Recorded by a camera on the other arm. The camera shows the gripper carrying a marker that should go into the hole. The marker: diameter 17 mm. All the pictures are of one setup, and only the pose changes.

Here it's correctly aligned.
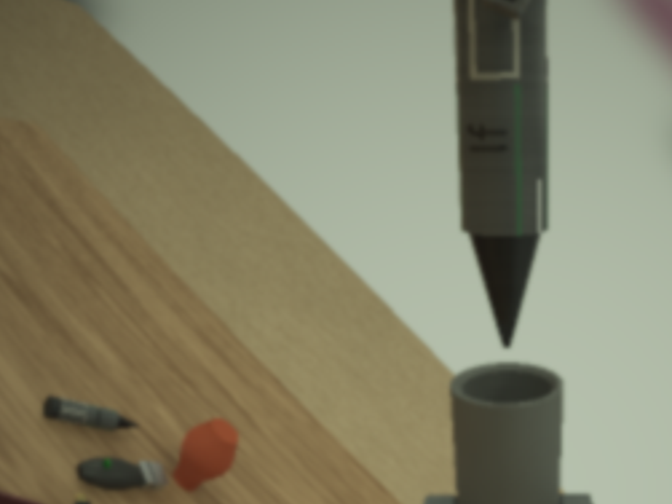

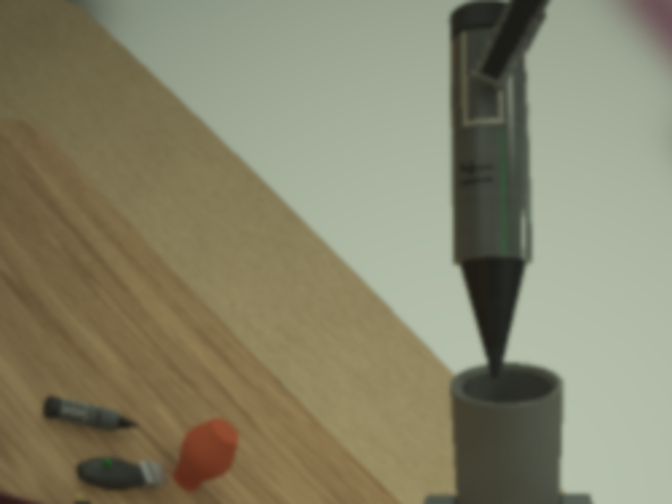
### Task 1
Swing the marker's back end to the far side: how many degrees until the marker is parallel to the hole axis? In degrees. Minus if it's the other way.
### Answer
-20
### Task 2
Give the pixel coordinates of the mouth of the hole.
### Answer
[507, 382]
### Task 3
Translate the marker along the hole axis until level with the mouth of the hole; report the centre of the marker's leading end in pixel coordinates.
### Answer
[495, 379]

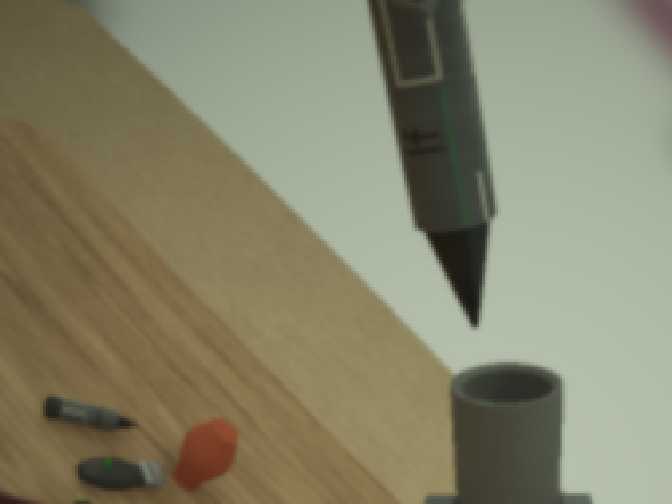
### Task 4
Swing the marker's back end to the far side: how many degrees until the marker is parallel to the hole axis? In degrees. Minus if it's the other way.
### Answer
7
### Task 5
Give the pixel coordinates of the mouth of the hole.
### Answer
[507, 382]
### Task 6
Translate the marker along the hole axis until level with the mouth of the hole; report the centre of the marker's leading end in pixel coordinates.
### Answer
[476, 367]
